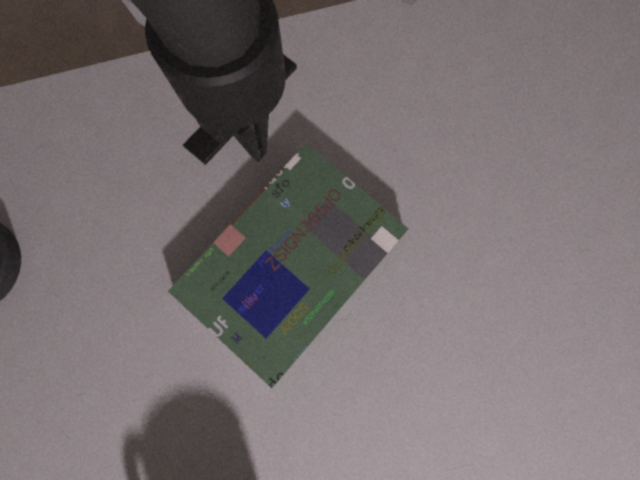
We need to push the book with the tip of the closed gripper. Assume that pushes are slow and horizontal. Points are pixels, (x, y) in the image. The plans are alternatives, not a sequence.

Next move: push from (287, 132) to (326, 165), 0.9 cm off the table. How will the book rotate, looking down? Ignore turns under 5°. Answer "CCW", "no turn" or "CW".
CW

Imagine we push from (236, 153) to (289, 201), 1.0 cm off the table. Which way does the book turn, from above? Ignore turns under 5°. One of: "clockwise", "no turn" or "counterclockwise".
clockwise

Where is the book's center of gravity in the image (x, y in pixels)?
(290, 261)

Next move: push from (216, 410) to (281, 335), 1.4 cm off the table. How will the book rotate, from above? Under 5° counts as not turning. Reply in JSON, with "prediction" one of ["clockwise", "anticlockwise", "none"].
{"prediction": "anticlockwise"}

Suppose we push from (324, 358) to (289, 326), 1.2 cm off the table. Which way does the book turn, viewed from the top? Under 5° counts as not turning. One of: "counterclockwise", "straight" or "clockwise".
clockwise

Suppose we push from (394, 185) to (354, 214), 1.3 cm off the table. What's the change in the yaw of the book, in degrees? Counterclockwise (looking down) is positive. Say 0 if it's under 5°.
0

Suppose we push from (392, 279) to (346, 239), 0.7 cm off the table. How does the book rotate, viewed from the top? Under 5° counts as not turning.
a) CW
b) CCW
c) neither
b

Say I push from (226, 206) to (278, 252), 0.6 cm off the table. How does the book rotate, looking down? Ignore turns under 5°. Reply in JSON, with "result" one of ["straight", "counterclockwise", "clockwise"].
{"result": "straight"}

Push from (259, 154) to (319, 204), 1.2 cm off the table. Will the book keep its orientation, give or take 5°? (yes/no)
no

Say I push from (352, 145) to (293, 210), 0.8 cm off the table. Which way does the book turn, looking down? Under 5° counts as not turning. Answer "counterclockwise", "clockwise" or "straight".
counterclockwise

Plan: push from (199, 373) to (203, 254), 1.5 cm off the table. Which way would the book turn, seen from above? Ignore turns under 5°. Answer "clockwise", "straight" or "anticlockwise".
clockwise

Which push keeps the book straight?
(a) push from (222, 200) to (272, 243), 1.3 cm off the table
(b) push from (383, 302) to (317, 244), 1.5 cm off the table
(a)

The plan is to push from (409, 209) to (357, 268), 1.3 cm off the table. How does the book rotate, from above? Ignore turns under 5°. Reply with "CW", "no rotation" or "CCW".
CW

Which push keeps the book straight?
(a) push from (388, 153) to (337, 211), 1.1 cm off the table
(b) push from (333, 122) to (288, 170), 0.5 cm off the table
(a)

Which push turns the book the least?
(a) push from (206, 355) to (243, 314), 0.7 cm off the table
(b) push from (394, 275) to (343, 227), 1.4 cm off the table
(a)
